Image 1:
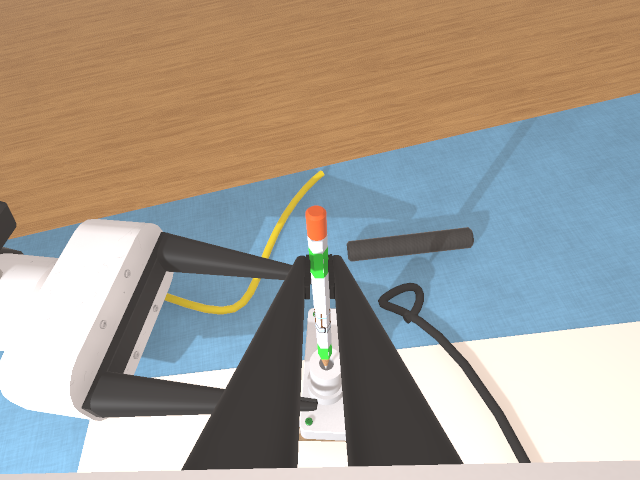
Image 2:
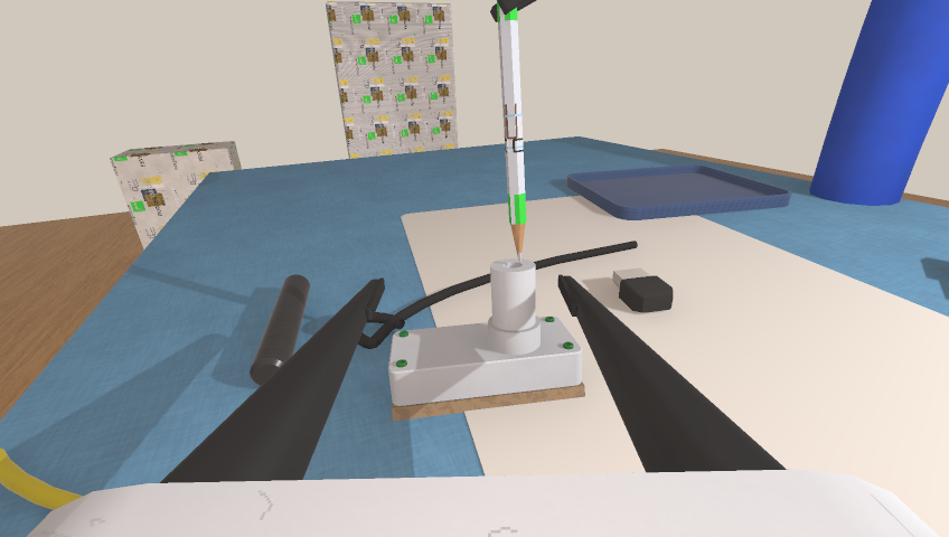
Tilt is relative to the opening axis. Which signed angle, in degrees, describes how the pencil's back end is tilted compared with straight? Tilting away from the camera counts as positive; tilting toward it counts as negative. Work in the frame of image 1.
+2°
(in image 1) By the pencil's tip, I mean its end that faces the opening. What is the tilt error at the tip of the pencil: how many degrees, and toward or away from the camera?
2° toward the camera
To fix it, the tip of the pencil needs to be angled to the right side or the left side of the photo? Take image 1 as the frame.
It needs to be angled to the left side.
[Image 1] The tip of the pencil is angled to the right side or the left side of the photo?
It is angled to the right side.
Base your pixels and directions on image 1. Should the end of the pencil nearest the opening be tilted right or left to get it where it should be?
left
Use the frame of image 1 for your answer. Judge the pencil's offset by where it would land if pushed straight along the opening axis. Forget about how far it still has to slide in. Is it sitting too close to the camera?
Yes
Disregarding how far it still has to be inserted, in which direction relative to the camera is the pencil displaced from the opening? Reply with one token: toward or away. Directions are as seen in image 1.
toward
